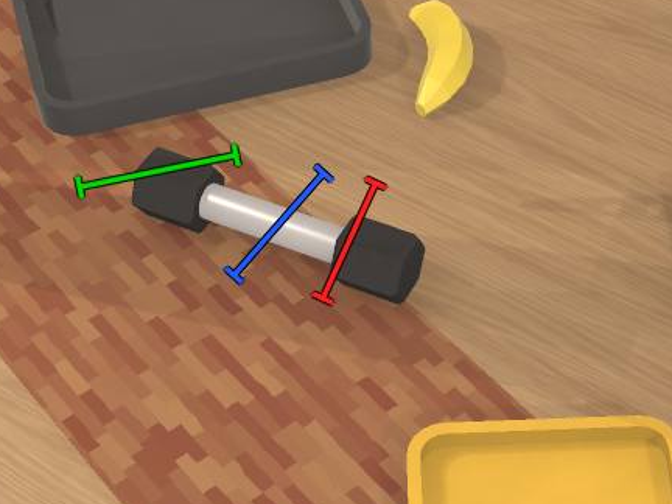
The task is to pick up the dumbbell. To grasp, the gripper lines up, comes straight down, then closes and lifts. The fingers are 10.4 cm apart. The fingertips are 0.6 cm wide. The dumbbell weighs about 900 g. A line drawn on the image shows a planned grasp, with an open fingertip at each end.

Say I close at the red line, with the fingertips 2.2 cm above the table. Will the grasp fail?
Yes.
